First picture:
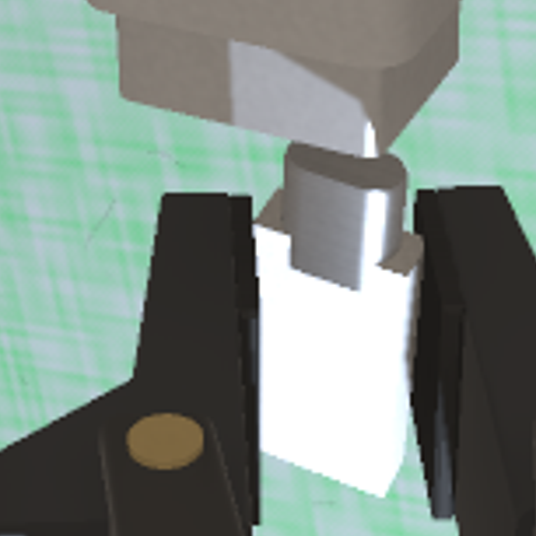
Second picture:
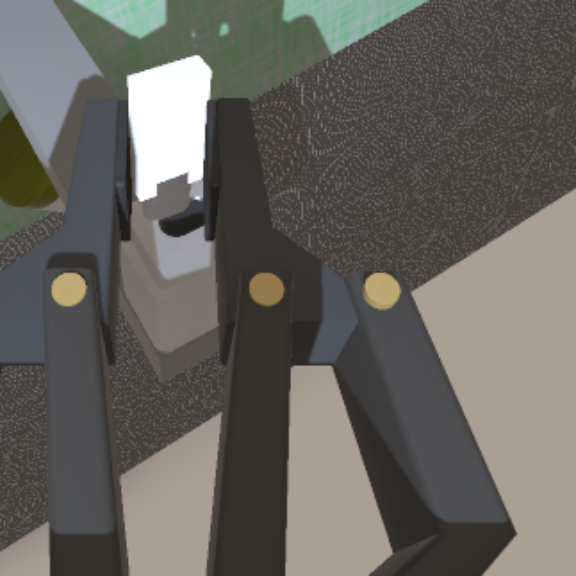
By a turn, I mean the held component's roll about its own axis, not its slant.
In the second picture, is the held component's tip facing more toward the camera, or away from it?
away
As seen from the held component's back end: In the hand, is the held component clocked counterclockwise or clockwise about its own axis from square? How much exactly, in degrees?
counterclockwise, 28°
